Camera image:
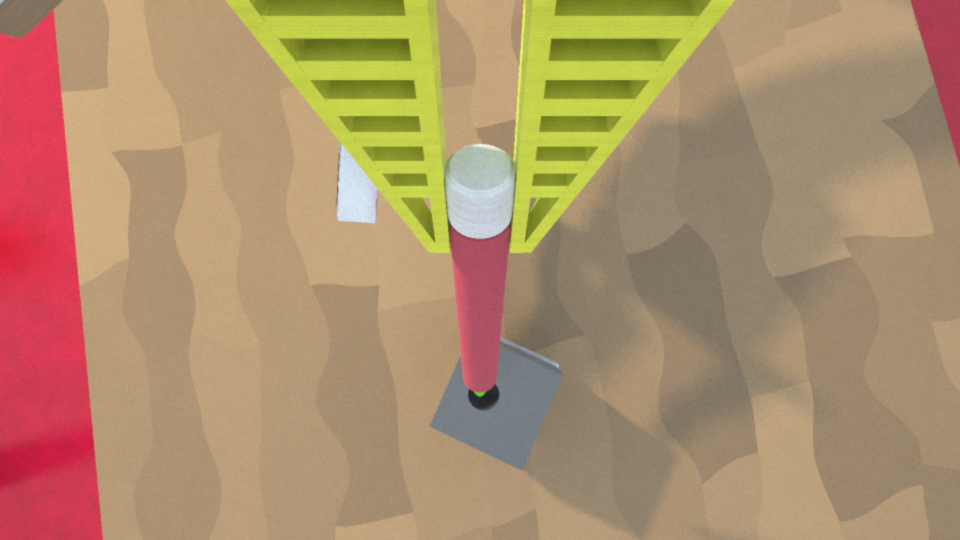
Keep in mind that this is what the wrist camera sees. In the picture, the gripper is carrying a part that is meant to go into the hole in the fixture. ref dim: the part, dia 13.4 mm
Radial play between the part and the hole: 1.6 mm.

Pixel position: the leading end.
(480, 396)
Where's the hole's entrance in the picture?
(483, 394)
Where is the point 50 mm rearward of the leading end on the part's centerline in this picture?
(480, 356)
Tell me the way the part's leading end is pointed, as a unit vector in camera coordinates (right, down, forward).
[0.00, 0.51, 0.86]
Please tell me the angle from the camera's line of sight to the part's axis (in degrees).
16°
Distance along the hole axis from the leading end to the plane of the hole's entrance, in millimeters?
Hard to tell from nearly end-on: about 16 to 43 mm. A look from the side would settle it.
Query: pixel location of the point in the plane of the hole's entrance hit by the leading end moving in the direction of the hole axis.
(485, 384)
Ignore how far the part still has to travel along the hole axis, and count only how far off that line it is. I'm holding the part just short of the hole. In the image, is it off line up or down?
up
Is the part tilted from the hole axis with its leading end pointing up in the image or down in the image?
Down
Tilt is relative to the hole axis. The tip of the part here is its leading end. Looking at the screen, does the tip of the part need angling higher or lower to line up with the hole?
Higher
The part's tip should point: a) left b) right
b
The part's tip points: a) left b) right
a
